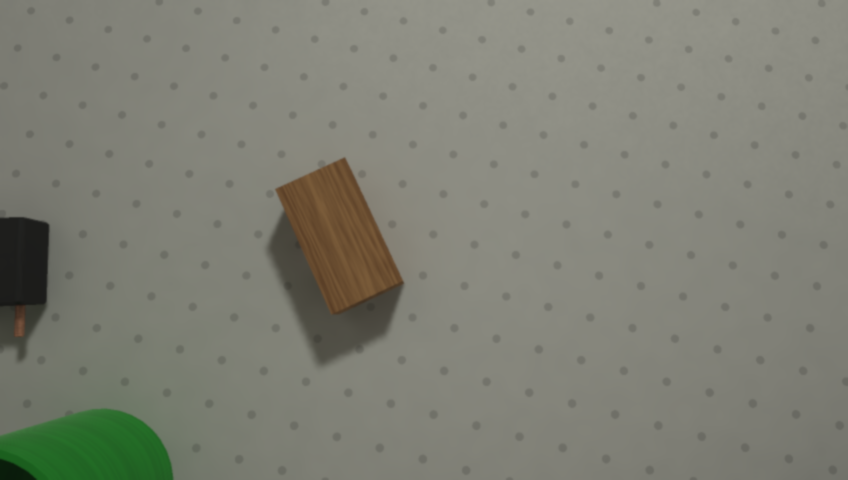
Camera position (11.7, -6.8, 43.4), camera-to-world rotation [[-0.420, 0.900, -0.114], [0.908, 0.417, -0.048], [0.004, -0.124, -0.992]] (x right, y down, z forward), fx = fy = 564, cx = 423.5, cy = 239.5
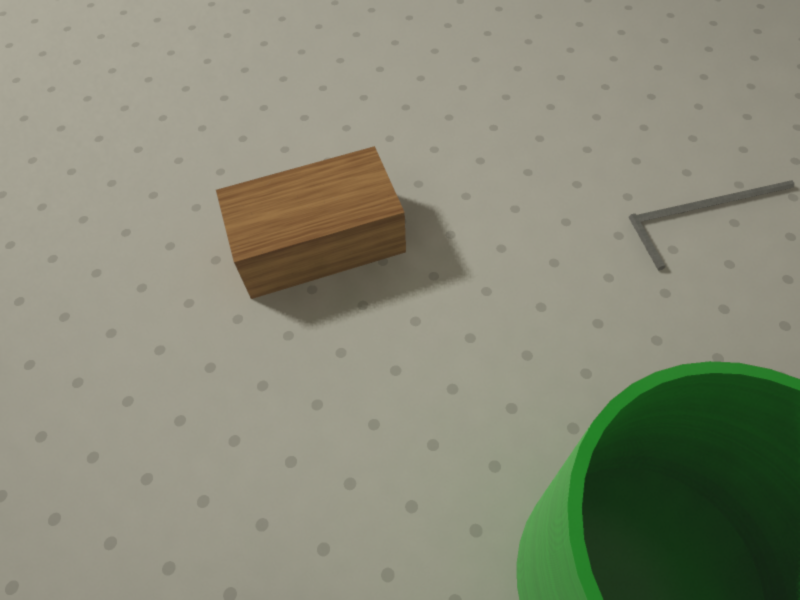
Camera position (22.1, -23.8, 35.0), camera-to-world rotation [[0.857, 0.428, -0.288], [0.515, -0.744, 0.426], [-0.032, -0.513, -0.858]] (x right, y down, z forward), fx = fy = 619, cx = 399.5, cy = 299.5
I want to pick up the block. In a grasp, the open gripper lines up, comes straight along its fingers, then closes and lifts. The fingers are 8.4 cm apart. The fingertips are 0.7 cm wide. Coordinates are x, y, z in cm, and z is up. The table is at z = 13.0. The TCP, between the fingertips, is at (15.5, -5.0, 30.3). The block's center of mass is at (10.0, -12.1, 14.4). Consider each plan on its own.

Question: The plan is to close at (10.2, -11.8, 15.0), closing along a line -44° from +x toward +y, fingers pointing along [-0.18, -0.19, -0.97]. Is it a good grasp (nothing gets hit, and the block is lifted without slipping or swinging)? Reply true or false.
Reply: true

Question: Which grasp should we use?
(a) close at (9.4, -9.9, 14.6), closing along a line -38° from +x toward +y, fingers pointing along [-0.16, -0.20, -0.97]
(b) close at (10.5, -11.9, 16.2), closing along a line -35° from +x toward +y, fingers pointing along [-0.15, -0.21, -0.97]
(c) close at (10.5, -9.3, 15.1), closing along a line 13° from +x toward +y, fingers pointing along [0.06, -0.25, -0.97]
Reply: (a)

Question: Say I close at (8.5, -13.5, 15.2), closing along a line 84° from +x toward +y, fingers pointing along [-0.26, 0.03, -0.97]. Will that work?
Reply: No

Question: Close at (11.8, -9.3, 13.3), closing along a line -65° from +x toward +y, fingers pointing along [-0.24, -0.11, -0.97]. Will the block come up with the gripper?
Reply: No.

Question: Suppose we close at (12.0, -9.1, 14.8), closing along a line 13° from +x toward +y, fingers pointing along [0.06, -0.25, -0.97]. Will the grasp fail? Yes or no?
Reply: Yes

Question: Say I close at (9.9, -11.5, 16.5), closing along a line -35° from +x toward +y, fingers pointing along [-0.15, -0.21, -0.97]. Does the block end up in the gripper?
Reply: No

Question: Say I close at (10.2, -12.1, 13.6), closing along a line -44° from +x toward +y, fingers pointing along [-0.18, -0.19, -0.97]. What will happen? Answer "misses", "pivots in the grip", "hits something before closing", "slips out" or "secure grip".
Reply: secure grip

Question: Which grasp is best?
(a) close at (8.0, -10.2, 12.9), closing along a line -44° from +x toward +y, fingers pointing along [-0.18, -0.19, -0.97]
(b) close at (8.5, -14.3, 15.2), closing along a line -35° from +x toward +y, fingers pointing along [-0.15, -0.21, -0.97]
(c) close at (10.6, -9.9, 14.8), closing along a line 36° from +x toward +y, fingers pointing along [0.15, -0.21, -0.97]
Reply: (b)
